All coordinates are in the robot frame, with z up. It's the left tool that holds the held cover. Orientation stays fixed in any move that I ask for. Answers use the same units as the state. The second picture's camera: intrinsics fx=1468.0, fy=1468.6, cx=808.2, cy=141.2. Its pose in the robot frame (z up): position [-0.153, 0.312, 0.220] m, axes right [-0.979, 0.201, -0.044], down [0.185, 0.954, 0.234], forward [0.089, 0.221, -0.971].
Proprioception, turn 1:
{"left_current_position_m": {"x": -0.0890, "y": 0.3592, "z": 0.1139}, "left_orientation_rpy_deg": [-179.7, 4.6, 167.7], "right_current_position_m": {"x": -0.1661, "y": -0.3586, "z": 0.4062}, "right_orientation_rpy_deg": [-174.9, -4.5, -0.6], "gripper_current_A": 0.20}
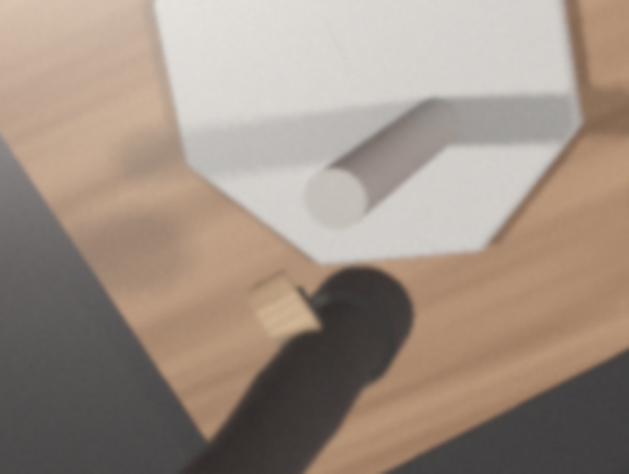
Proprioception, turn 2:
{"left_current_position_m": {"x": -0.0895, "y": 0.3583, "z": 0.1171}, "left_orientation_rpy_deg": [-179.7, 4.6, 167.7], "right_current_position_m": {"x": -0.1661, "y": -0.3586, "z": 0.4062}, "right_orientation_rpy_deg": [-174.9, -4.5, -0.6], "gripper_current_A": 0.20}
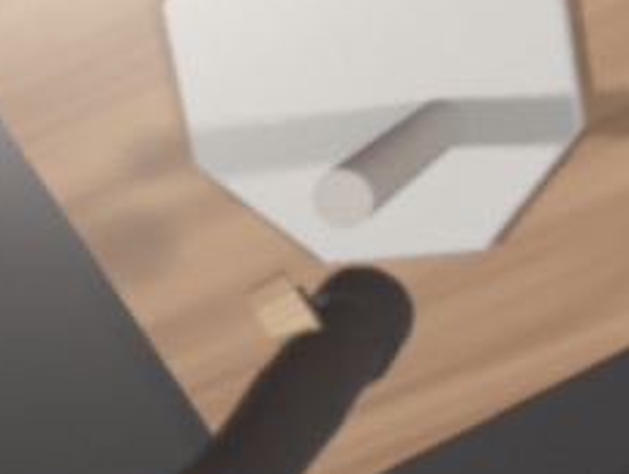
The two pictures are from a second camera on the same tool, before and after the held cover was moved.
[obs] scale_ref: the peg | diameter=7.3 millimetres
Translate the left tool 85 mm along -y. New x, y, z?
{"x": -0.0895, "y": 0.2733, "z": 0.1171}
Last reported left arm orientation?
[-179.7, 4.6, 167.7]
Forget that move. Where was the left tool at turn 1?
{"x": -0.0890, "y": 0.3592, "z": 0.1139}
